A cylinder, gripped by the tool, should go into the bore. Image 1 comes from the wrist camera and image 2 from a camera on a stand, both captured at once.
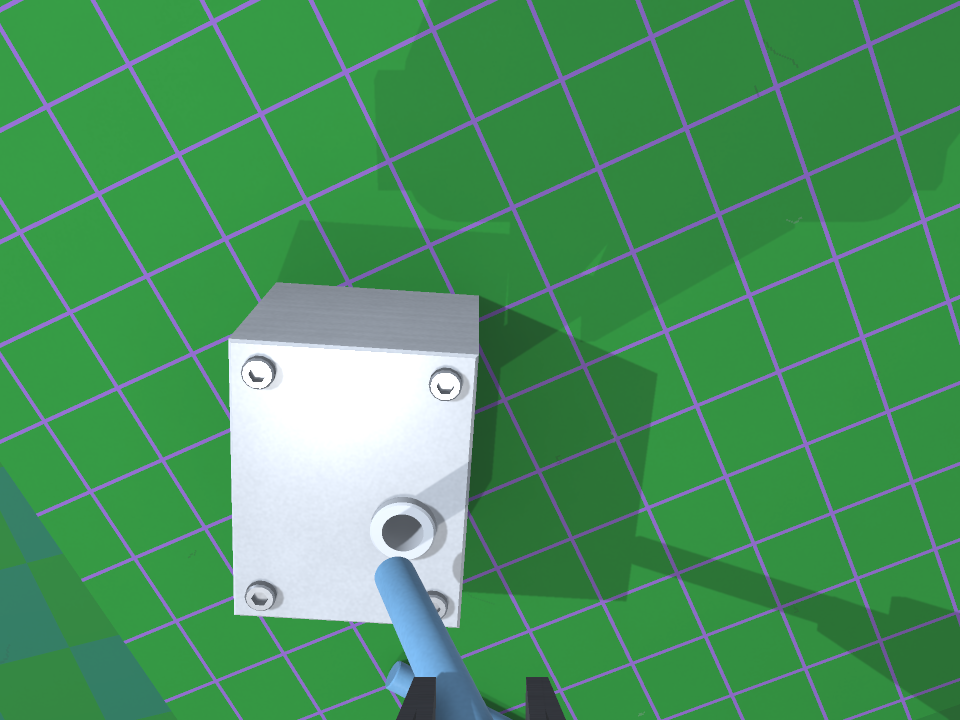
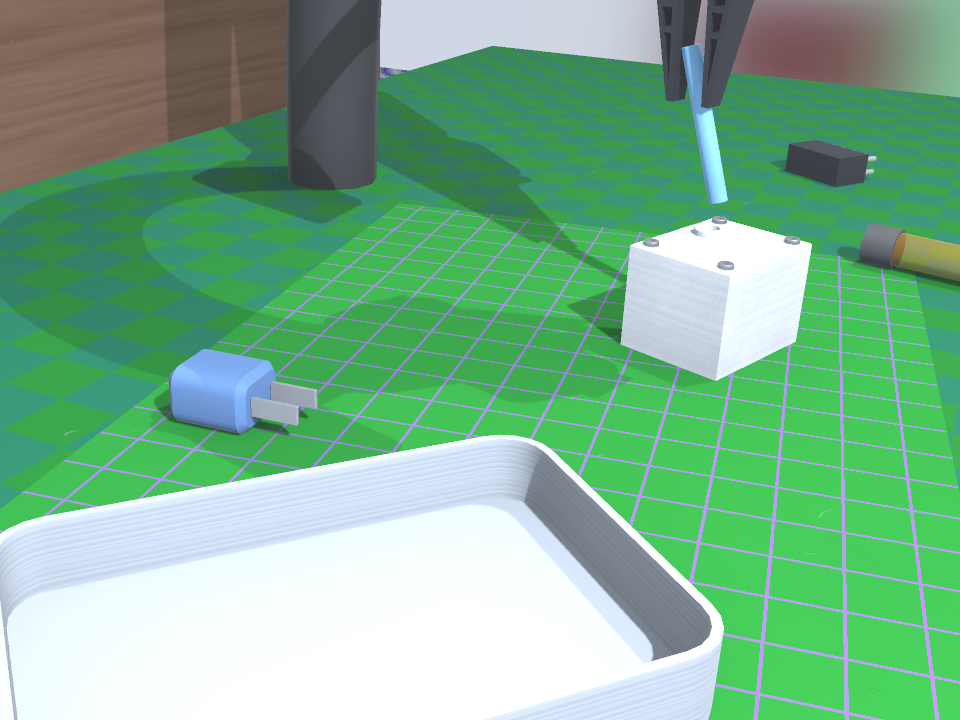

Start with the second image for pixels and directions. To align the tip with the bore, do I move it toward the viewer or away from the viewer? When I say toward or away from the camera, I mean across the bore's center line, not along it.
Toward
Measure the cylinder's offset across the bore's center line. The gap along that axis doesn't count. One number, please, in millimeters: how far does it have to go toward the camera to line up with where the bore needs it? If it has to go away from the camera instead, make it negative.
+2 mm
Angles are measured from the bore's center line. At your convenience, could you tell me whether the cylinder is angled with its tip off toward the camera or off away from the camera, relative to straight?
Toward
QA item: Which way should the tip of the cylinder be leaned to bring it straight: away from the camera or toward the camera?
The tip should be leaned 7° away from the camera.
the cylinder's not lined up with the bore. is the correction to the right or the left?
to the left
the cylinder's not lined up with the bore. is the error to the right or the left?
to the right
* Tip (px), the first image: (394, 574)
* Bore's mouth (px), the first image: (402, 533)
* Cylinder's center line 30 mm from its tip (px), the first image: (441, 674)
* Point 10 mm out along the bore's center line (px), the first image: (398, 561)
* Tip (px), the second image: (718, 202)
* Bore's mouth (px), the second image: (710, 227)
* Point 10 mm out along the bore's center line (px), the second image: (713, 202)
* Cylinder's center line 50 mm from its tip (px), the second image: (695, 71)
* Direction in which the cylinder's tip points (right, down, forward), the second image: [0.22, 0.95, 0.22]
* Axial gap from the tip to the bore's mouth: 10 mm
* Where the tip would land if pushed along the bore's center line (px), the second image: (715, 226)
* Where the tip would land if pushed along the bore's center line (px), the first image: (398, 546)
